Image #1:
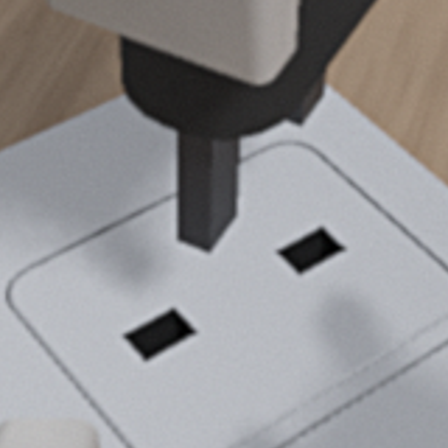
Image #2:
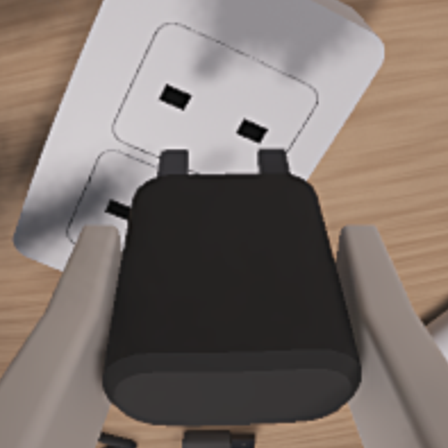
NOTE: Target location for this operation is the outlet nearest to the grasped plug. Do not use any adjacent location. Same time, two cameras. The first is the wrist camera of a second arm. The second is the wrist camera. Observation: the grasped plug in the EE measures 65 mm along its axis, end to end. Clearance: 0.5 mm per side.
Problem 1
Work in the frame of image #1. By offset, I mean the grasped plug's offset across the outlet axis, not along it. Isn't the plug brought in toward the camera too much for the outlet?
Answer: No
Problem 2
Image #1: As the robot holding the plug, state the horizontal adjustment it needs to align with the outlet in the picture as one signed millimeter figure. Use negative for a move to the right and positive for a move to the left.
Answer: +2.1 mm
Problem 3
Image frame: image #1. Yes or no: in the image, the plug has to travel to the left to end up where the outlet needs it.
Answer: Yes
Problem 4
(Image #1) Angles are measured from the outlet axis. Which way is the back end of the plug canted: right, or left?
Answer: It's canted right.
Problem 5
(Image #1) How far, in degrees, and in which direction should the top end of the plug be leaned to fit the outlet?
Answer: 2° to the left
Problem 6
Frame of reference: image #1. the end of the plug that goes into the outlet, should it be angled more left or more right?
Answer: right
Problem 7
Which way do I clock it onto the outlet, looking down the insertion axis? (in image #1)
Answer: Clockwise
